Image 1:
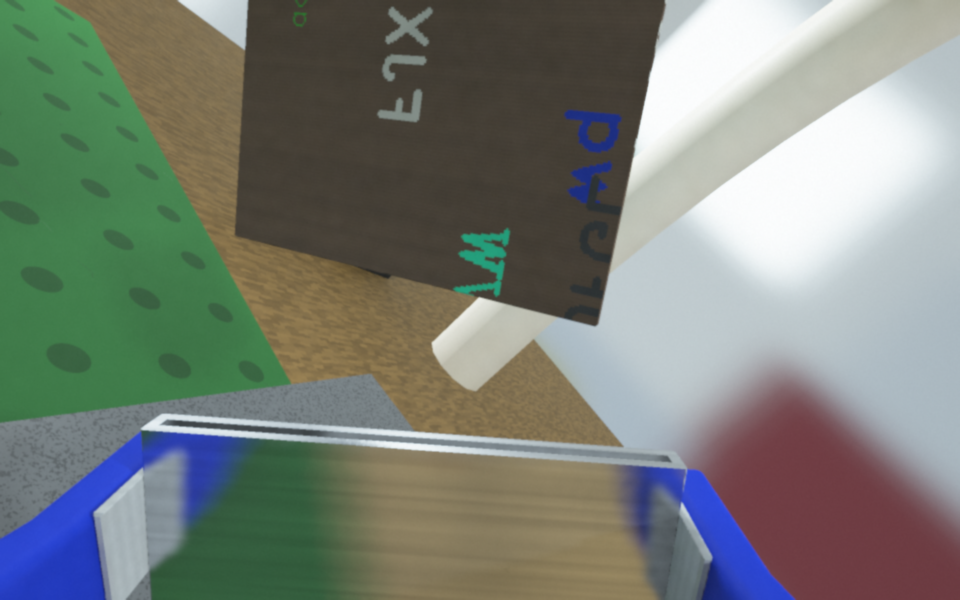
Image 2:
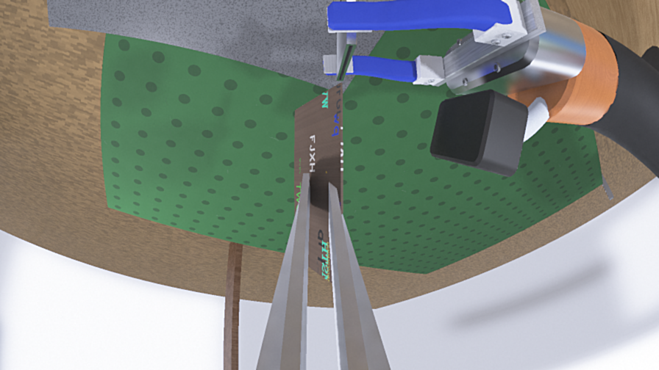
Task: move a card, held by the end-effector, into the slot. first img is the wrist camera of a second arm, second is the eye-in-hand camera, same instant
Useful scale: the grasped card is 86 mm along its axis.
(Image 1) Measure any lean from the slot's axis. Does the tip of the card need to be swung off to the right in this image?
Yes.
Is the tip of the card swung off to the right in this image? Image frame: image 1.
No.
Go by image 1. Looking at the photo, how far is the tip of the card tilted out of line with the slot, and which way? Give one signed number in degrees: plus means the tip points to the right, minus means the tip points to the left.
-4°
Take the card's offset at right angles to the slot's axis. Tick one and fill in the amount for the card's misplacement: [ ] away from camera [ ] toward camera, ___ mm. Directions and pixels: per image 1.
Away from camera, 14.8 mm
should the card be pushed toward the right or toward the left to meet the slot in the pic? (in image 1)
toward the right
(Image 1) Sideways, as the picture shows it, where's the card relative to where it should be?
Too far left
